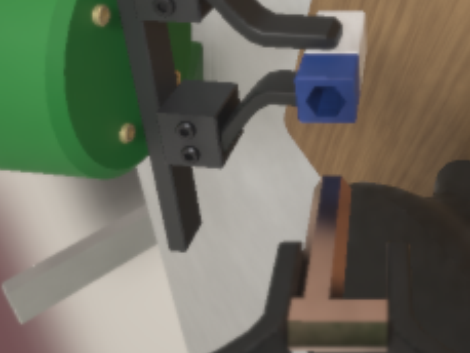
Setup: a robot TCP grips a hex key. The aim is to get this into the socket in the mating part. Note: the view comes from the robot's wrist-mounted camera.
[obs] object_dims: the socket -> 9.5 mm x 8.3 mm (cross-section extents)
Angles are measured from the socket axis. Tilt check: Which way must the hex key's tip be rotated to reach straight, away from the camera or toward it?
The tip must be rotated 1.9° toward the camera.
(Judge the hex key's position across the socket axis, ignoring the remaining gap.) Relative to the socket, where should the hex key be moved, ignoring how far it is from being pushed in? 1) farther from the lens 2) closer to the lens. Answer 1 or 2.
2
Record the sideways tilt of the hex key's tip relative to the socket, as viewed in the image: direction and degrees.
Left, 1.9°
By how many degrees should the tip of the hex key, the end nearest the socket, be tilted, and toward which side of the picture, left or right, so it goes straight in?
1.9° to the right
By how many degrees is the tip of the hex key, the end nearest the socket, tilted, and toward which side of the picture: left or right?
1.9° to the left
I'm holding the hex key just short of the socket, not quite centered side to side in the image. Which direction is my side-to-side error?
Rightward.
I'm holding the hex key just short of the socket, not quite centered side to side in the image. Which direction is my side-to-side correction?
Leftward.
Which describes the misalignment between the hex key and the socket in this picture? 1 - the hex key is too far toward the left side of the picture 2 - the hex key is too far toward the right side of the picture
2
